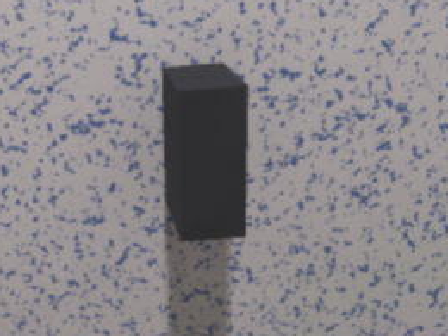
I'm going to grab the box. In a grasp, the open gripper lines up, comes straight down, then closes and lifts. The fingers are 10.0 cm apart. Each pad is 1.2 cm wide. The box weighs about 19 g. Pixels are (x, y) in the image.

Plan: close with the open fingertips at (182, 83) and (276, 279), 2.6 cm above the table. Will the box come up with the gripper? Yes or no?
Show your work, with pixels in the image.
Way in: a finger hits the box at (198, 89).
Answer: No
